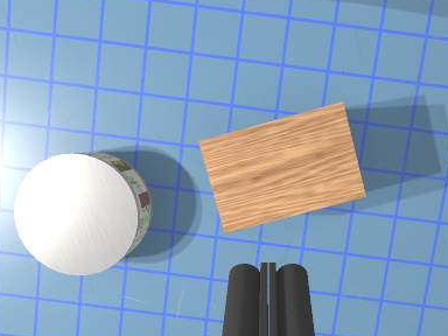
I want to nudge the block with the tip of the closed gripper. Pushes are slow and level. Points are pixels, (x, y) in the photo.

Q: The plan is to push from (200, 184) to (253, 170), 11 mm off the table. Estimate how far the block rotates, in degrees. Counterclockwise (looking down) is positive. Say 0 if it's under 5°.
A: 0
